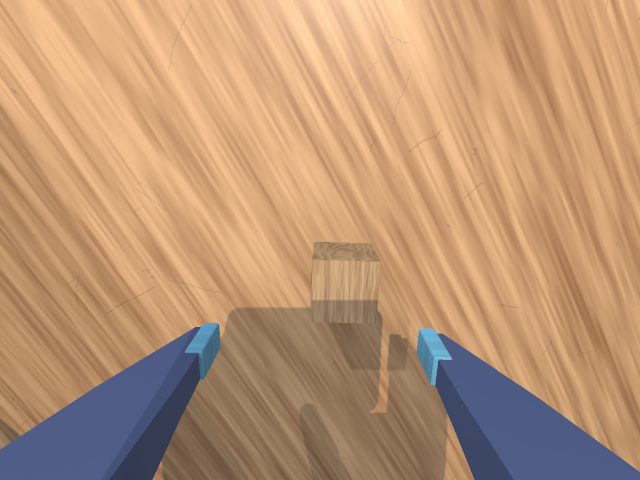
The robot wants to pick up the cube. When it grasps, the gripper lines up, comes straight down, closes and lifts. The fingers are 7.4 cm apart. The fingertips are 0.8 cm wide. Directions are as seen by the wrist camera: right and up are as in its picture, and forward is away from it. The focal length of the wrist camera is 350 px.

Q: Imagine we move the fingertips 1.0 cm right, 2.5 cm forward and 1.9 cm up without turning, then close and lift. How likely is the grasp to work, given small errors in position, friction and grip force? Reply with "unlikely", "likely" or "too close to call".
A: likely
